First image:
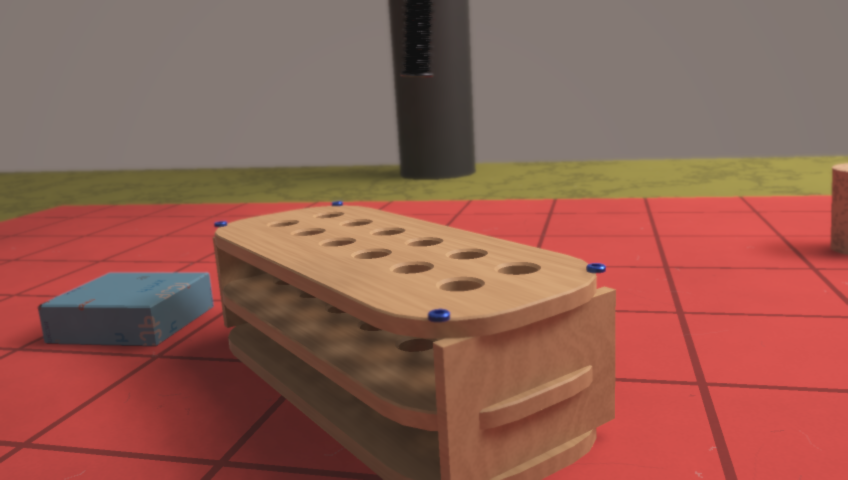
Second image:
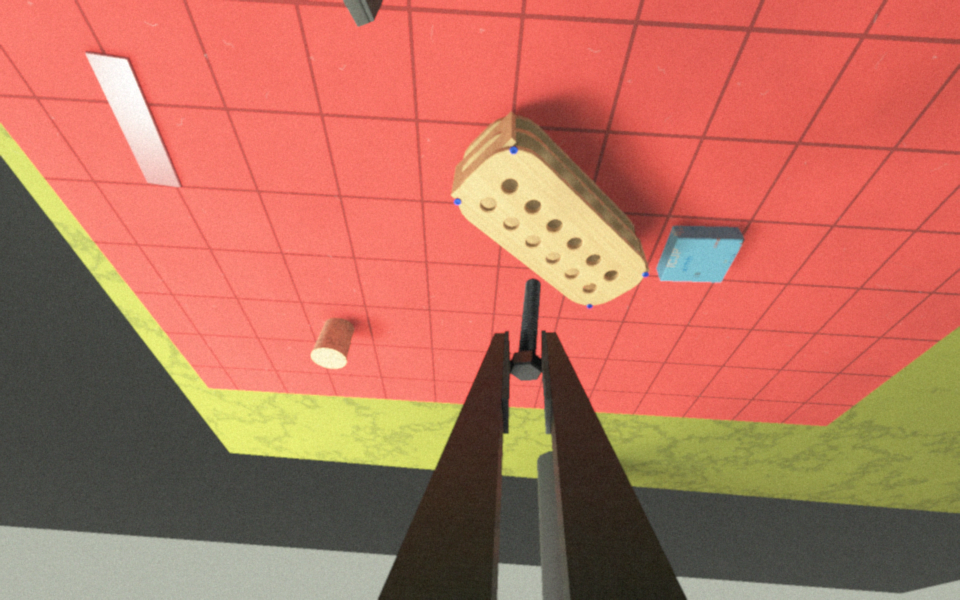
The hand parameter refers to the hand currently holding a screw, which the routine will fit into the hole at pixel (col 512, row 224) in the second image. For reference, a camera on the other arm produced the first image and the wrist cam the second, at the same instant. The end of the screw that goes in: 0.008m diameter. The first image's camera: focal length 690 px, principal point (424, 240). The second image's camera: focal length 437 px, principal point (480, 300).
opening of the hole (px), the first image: (466, 253)
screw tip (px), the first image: (416, 76)
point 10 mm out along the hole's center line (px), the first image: (464, 212)
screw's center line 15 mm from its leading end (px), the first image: (418, 7)
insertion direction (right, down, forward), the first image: [0.06, 0.97, 0.23]
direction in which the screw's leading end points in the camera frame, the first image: [-0.03, 0.96, 0.28]
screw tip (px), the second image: (533, 283)
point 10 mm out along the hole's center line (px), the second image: (512, 235)
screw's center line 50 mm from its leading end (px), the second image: (525, 366)
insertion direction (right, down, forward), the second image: [0.05, -0.73, 0.68]
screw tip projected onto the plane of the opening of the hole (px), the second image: (530, 230)
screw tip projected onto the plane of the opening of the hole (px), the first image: (427, 249)

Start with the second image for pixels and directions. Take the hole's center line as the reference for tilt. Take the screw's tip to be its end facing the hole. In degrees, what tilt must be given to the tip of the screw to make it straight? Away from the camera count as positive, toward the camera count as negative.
-2°

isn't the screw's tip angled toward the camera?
no

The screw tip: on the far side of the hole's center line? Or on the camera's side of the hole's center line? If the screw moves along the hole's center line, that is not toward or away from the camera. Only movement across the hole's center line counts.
far side

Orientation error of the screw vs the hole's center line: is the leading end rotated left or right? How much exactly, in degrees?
right, 6 deg
